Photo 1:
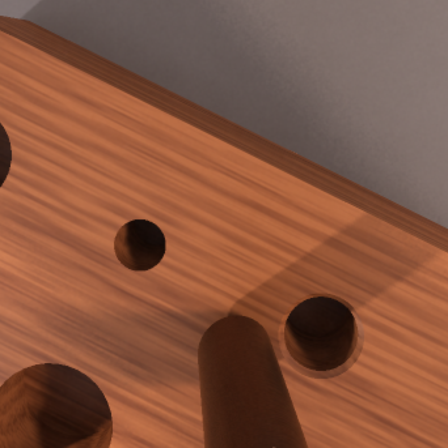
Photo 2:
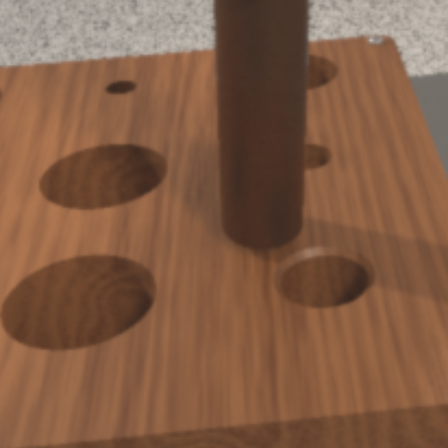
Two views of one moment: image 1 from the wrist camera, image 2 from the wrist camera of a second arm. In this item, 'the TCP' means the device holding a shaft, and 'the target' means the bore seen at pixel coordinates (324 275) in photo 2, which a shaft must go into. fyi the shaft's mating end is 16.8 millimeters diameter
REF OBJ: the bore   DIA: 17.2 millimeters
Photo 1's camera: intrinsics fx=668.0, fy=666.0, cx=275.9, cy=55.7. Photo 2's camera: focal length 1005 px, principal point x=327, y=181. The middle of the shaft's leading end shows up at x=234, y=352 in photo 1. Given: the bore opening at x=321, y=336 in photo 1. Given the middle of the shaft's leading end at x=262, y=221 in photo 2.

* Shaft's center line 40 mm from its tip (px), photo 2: x=261, y=51
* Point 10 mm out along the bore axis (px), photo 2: x=321, y=232
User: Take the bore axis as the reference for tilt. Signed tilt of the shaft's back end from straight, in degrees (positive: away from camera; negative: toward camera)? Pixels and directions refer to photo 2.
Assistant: -7.8°
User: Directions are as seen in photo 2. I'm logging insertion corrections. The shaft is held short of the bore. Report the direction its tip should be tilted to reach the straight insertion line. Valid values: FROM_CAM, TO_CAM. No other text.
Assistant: TO_CAM
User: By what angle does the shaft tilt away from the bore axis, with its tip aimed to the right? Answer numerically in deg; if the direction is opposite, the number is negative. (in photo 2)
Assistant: -4.5
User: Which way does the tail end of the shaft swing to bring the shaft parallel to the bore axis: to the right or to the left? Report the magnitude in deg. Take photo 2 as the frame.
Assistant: Left, 4.5°
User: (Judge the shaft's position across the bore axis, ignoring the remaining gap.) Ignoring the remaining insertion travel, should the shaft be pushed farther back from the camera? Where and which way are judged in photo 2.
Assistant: No.
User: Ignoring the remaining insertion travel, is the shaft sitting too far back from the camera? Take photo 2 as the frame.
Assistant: Yes.
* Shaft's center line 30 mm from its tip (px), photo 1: x=249, y=421
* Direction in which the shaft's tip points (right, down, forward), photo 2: [-0.04, 0.78, 0.62]
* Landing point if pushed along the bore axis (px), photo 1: x=235, y=347
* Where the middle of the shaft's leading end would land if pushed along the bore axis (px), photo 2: x=263, y=233
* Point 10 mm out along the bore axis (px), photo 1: x=324, y=354
